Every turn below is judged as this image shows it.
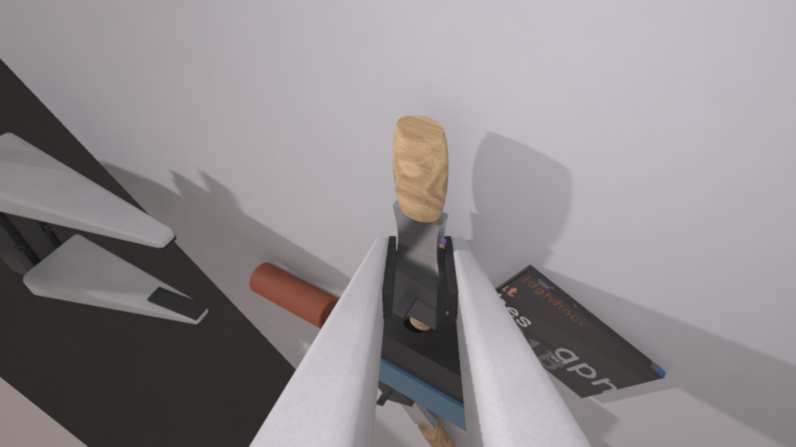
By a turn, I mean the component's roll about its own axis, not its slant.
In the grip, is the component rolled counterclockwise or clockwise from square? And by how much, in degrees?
clockwise, 30°
